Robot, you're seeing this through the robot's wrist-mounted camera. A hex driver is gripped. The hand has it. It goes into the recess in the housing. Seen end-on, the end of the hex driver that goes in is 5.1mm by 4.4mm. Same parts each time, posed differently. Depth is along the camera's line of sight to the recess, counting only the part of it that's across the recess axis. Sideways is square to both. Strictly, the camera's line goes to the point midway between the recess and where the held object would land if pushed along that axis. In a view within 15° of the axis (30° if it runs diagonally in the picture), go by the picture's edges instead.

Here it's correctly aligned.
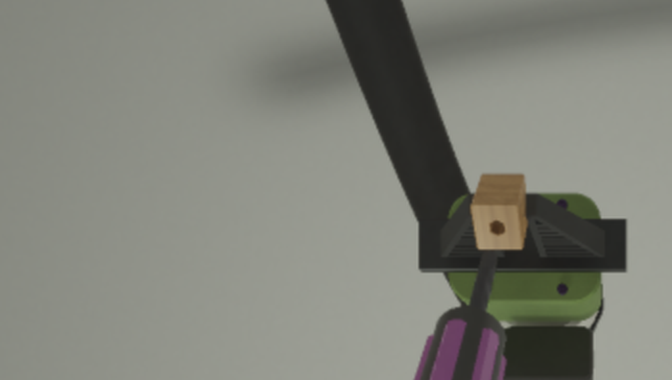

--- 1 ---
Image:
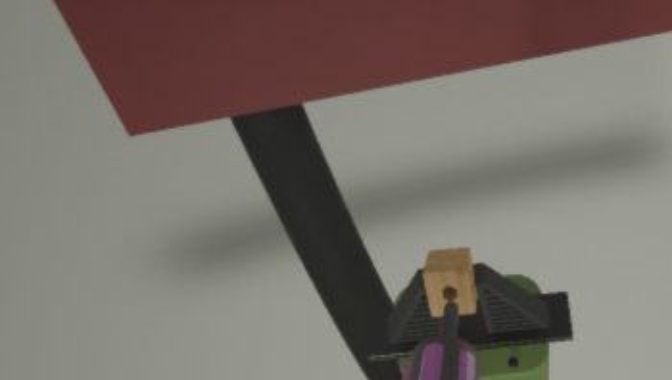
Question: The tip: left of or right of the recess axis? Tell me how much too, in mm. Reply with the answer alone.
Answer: 1.1 mm right

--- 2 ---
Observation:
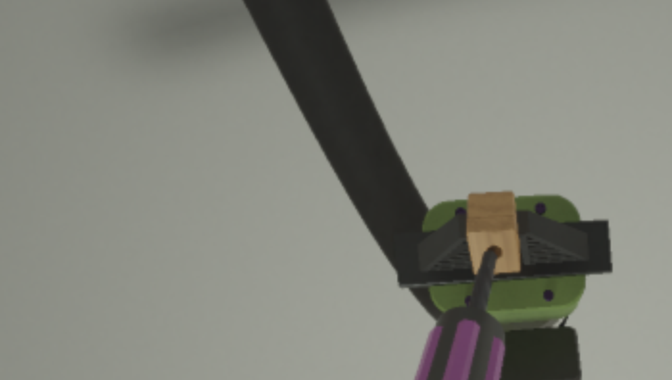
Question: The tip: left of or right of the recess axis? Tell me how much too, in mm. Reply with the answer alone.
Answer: 1.4 mm left
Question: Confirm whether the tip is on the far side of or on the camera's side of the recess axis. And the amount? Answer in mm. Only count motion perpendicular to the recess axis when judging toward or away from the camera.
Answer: 3.4 mm to the camera's side

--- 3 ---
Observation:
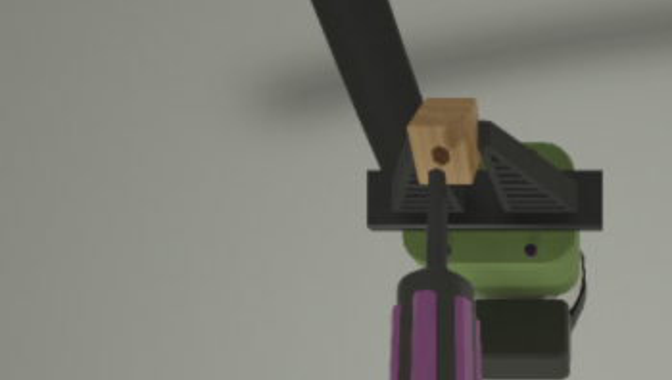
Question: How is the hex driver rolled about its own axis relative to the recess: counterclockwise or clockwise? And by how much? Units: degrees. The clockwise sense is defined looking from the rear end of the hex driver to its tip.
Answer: 3 degrees clockwise
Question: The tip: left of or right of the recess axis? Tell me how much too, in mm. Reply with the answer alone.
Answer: 1.2 mm right
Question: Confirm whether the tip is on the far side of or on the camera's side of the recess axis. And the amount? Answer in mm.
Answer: 1.2 mm to the far side

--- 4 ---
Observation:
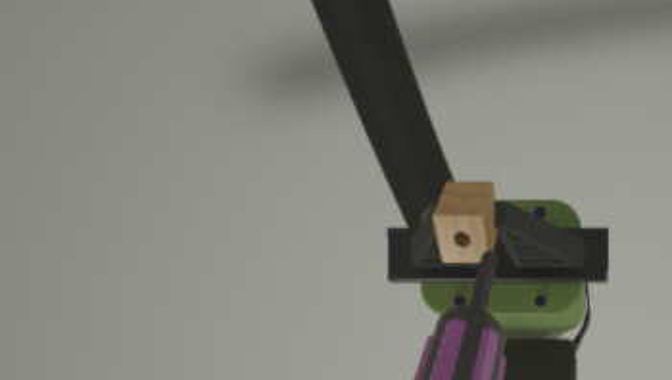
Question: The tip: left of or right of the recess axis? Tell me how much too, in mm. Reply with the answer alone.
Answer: 9.4 mm right
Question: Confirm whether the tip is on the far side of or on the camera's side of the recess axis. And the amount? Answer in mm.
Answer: 0.9 mm to the far side

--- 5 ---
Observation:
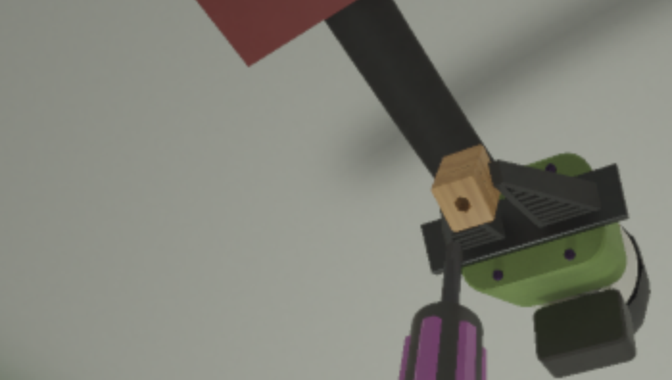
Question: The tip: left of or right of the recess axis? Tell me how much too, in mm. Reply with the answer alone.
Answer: 1.5 mm right
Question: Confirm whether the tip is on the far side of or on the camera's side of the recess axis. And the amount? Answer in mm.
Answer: 2.1 mm to the far side
